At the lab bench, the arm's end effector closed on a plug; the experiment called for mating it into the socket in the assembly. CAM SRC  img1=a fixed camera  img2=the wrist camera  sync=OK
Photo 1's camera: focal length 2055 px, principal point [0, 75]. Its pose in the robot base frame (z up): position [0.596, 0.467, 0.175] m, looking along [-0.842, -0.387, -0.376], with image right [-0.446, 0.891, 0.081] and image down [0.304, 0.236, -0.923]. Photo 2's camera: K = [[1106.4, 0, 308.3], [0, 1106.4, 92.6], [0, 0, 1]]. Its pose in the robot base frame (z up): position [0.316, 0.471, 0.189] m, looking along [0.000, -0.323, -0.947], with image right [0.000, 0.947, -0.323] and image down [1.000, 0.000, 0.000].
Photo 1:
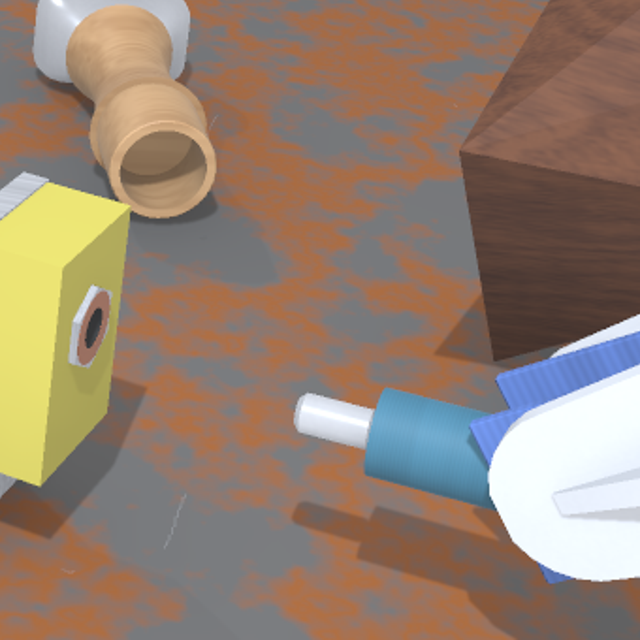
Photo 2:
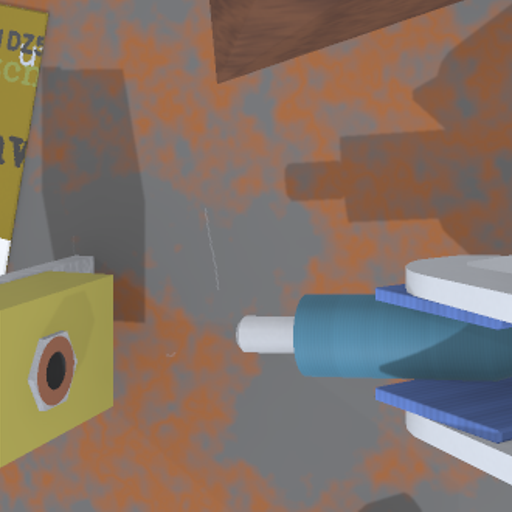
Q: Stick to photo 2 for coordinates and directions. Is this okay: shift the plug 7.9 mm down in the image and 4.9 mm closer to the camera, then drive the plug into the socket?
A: Not yet. Swing the plug's rear end 3° down in the image, pivoting on its leading end. Then make that move, and guide it straight in.
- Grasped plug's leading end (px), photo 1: [297, 410]
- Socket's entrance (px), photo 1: [93, 327]
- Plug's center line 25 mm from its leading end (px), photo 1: [479, 458]
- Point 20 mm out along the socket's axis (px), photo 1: [227, 369]
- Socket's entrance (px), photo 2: [56, 370]
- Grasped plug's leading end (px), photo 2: [241, 334]
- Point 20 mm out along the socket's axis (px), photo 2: [170, 381]
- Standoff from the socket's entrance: 28.8 mm
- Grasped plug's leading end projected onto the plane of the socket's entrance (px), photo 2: [78, 321]
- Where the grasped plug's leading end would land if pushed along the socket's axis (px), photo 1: [107, 350]
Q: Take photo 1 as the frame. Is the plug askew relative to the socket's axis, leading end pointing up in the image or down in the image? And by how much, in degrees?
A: Down, 3°
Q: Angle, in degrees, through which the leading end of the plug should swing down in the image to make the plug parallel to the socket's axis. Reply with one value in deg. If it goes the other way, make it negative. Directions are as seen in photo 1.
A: -3
